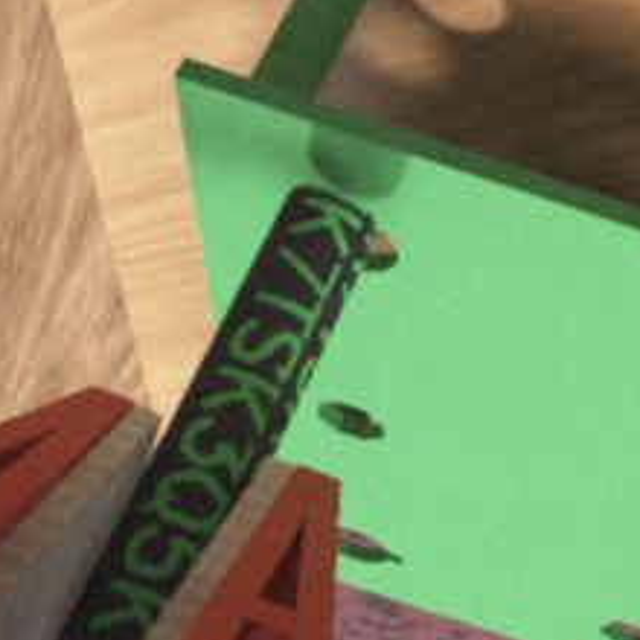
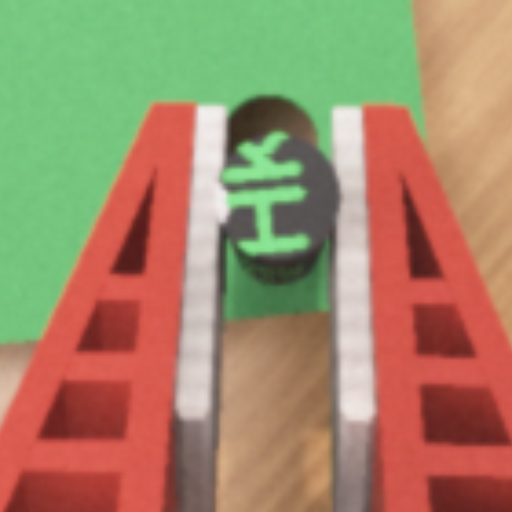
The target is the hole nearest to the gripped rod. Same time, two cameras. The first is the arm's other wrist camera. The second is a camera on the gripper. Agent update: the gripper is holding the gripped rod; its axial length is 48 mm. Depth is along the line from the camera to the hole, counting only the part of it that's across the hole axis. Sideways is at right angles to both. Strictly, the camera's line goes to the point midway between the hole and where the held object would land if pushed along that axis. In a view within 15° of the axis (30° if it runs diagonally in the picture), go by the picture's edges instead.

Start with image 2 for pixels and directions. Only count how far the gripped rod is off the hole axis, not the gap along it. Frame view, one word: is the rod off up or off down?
down

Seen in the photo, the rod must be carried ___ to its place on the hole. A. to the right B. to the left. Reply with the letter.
B
